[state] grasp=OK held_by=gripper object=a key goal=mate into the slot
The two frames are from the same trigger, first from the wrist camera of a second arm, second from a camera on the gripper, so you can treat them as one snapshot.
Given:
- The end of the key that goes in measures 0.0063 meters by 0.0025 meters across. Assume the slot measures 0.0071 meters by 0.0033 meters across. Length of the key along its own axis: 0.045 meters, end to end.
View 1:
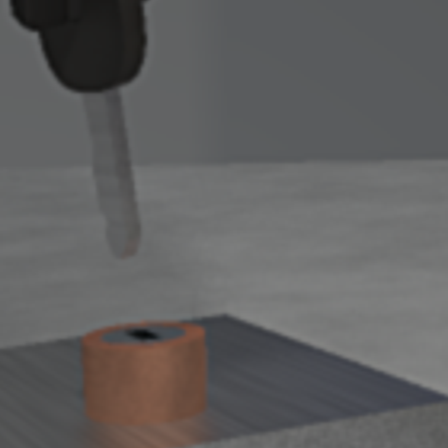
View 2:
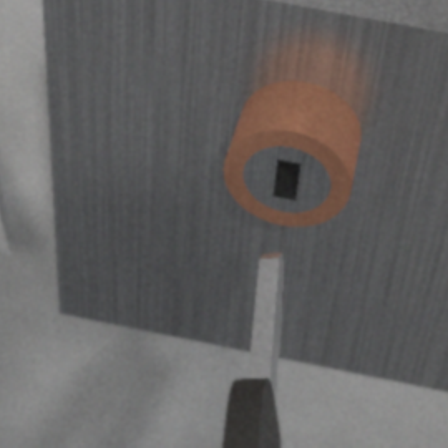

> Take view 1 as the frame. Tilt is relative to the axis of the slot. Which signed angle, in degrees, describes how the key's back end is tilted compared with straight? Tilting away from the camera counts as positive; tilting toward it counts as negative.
-4°
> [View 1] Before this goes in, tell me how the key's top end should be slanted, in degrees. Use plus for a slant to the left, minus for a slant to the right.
-6°
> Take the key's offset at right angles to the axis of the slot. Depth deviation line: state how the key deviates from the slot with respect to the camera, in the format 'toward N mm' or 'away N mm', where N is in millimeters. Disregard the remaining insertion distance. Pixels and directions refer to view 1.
away 3.6 mm
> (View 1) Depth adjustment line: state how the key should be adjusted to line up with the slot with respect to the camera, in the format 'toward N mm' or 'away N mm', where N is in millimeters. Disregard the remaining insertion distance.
toward 3.6 mm
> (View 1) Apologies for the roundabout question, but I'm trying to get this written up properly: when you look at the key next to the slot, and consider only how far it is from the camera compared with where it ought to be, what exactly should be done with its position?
Move it closer to the camera
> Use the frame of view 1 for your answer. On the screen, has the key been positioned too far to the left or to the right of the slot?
It has been positioned too far to the left.
